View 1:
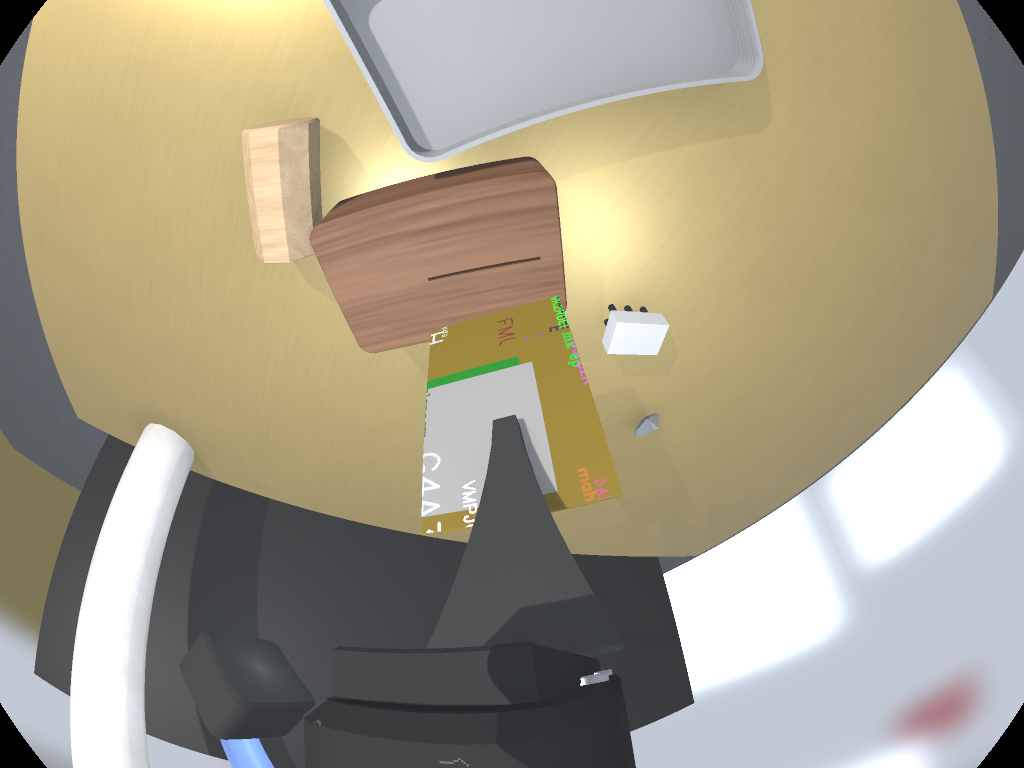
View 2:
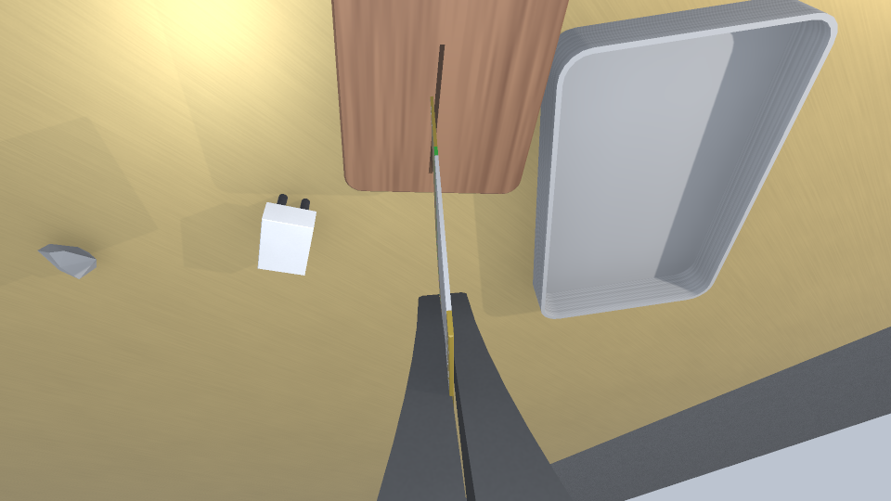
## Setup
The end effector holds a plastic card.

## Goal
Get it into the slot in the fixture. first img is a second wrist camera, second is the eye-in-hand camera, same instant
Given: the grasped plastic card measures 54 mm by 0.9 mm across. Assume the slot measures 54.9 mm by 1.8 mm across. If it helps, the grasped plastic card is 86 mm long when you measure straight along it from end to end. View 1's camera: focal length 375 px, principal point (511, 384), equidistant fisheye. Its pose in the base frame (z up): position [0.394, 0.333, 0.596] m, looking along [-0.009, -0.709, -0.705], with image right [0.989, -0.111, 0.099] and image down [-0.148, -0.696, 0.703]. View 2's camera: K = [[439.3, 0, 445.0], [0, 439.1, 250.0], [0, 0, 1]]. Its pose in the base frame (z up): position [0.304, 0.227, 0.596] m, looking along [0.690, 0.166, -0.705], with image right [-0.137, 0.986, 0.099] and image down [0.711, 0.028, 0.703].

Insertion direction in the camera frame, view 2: [-0.10, -0.70, 0.70]
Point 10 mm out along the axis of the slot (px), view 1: (484, 278)
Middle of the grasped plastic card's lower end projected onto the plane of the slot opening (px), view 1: (489, 273)
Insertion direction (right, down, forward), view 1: [-0.10, -0.70, 0.70]
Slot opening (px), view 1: (483, 268)
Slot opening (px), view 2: (435, 116)

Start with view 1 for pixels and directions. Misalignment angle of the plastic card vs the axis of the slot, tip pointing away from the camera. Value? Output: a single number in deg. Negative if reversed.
-2.3

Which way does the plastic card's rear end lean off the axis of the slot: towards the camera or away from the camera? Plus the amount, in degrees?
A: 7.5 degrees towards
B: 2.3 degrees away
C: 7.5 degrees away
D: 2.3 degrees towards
B

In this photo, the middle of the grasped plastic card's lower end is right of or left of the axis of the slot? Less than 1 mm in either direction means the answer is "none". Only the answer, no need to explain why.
Right

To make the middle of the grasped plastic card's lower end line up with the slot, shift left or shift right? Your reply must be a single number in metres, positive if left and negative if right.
0.0024

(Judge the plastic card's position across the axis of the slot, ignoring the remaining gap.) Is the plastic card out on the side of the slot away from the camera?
Yes

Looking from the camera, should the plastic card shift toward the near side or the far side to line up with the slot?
Near side
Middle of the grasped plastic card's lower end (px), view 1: (493, 313)
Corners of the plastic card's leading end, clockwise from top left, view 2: (430, 100), (433, 100), (437, 226), (435, 226)

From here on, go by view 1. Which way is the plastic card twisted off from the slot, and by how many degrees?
Counterclockwise, 6.5°

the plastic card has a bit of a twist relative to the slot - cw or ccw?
ccw
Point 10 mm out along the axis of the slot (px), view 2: (437, 128)
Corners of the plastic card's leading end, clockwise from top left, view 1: (434, 330), (554, 296), (555, 298), (435, 331)
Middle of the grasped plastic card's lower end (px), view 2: (434, 171)
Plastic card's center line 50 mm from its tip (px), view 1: (504, 410)
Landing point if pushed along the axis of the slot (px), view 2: (427, 120)
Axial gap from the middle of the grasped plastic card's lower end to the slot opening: 0.0353 m

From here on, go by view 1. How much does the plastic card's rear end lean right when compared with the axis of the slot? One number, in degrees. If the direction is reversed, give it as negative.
0.2
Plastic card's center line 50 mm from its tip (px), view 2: (442, 280)

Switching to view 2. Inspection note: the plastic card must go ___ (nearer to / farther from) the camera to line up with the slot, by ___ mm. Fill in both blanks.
Nearer to, 1.3 mm

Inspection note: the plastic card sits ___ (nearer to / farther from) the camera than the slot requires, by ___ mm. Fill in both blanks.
Farther from, 1.3 mm

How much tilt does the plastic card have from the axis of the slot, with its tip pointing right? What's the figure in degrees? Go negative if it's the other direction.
2.2

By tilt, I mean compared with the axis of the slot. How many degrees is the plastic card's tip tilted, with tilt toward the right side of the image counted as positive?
2.2°
